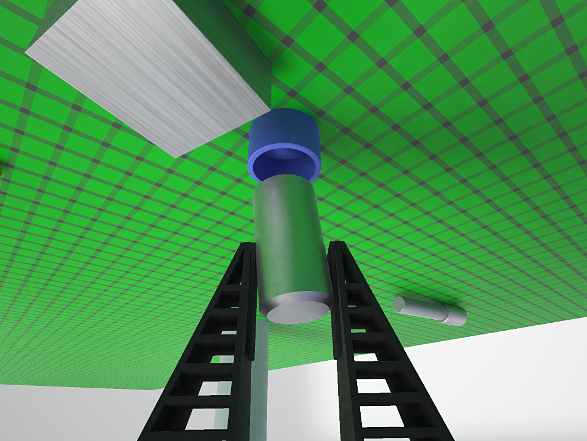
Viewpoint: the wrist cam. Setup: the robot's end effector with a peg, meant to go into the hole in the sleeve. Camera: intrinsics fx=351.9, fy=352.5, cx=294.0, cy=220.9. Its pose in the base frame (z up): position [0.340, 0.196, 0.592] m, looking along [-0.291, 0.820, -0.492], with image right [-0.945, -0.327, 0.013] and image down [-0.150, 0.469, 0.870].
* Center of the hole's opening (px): (284, 169)
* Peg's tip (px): (283, 191)
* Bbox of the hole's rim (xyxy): [252, 148, 315, 187]
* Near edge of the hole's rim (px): (284, 147)
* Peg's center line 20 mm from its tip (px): (289, 239)
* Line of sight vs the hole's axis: 52°
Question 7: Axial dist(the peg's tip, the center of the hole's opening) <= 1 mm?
No
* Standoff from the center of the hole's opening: 8.0 mm
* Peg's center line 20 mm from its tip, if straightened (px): (282, 242)
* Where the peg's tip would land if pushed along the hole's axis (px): (283, 172)
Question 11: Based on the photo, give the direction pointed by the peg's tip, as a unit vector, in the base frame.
[0.07, 0.11, -0.99]
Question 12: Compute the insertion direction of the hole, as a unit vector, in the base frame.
[0.00, 0.00, -1.00]
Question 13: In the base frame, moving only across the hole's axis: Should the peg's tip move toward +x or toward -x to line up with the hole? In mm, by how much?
0.2 mm +x
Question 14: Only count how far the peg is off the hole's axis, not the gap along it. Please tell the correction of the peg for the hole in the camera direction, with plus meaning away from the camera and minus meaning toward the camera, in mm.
-2.1 mm
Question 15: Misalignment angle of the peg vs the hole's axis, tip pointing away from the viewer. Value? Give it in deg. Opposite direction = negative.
+5
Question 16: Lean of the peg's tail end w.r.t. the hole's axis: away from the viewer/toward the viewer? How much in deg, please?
5° toward
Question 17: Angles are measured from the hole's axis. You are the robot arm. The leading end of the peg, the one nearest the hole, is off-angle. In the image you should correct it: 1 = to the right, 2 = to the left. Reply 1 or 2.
1
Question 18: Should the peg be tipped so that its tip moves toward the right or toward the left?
Its tip should move toward the right.
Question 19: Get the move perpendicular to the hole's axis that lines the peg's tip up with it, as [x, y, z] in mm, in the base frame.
[0.2, -2.1, 0.0]
